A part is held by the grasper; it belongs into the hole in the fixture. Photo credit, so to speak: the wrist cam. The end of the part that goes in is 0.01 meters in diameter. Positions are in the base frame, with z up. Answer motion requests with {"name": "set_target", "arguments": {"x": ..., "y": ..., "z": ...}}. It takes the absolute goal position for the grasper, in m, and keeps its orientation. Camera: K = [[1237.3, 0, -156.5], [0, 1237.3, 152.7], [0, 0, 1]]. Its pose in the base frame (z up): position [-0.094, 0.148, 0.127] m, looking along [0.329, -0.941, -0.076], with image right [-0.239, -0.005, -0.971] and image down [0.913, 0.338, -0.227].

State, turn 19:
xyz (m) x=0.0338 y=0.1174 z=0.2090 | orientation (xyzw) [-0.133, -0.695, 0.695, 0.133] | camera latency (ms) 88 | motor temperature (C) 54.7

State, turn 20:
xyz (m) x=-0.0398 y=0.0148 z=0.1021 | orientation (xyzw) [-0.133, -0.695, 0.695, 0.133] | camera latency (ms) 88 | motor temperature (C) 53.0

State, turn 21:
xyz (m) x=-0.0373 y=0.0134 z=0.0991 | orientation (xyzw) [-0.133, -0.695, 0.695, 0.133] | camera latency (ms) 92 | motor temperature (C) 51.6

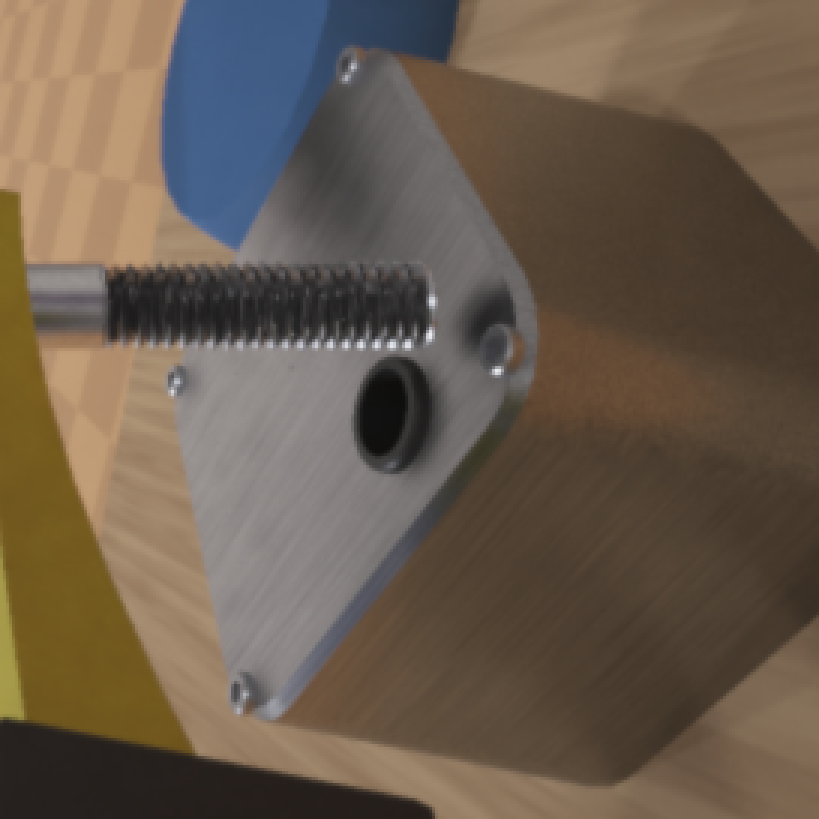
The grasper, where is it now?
x=-0.0373 y=0.0134 z=0.0991
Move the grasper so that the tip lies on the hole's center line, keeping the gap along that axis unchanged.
{"name": "set_target", "arguments": {"x": -0.0224, "y": 0.0107, "z": 0.0991}}
